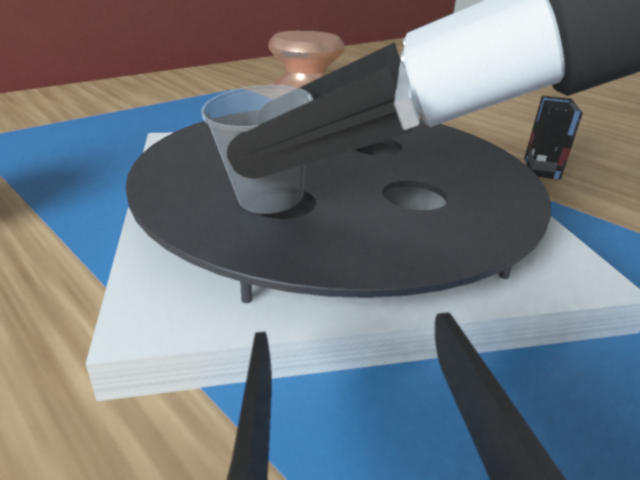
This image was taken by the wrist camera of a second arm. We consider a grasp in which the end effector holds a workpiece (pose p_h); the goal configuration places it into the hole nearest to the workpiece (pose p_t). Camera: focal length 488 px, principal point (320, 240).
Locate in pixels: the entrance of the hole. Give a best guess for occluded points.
(282, 201)

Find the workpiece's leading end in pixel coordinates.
(271, 195)

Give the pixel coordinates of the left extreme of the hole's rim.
(247, 201)

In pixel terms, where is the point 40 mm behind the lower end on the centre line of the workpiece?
(260, 123)

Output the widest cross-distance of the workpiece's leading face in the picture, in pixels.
65 px

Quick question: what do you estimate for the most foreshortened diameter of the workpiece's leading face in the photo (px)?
33 px

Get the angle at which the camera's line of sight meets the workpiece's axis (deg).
59 degrees

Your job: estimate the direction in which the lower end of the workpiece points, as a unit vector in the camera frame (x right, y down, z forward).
[0.07, 0.80, 0.59]

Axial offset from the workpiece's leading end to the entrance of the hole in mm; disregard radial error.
2.4 mm

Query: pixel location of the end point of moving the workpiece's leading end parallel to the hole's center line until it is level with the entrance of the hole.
(271, 199)

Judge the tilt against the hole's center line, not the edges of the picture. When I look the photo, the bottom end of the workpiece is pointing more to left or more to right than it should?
right

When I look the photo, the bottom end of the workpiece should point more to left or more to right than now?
left

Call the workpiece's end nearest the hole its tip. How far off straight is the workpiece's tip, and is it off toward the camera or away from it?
4°, away from the camera

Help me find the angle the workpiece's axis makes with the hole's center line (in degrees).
8 degrees
